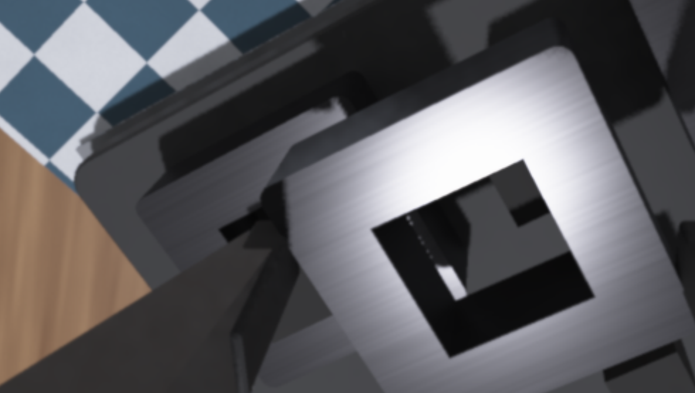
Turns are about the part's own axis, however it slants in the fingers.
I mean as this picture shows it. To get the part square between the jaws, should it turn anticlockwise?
No
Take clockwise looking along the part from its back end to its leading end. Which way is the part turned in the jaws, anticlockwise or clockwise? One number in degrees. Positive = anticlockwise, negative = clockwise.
26.8
